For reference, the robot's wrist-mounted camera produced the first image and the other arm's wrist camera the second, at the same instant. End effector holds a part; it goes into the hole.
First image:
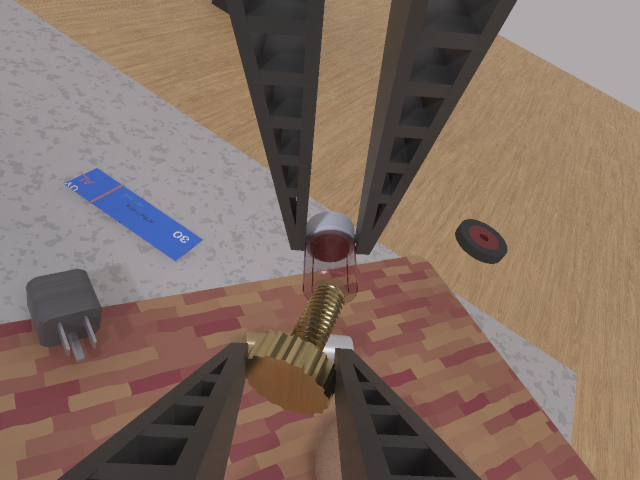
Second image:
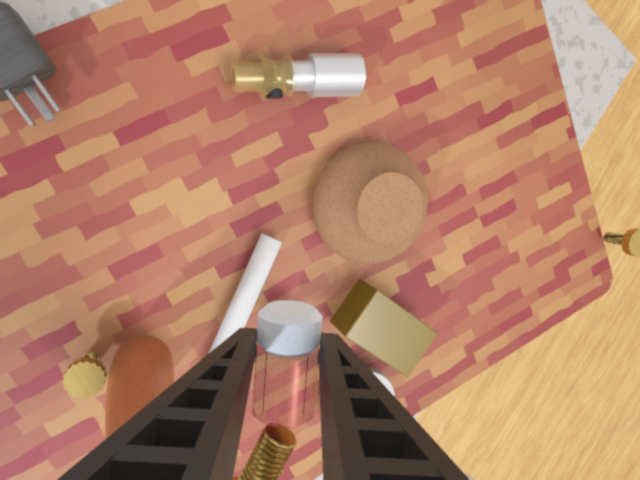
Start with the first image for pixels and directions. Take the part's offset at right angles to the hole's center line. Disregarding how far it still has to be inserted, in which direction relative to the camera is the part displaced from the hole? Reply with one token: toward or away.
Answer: toward

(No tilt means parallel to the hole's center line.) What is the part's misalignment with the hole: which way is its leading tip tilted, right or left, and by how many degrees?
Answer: Right, 21 degrees

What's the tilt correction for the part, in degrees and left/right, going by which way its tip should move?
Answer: 21° left
